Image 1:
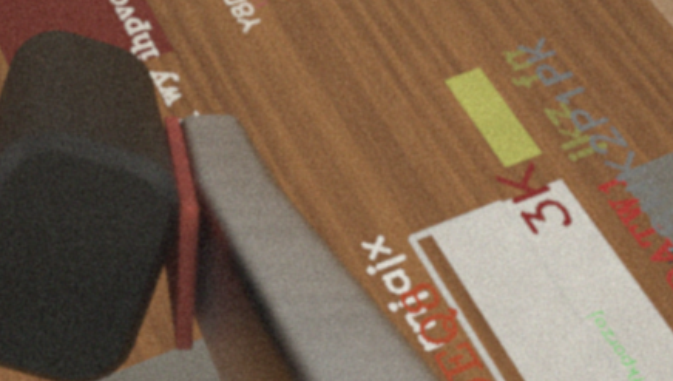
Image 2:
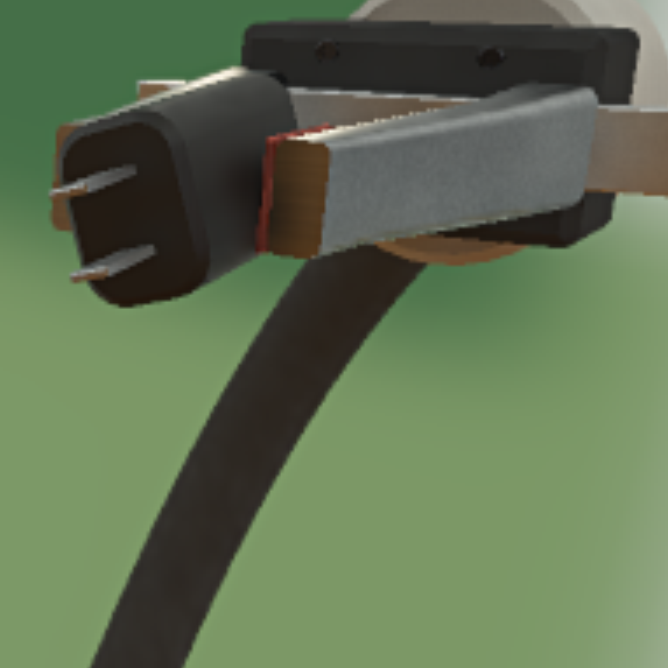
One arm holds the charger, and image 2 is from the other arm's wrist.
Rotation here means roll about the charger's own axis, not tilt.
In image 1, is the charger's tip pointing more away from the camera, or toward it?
Away
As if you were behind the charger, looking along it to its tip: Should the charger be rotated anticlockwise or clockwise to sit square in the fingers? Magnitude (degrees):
18° anticlockwise
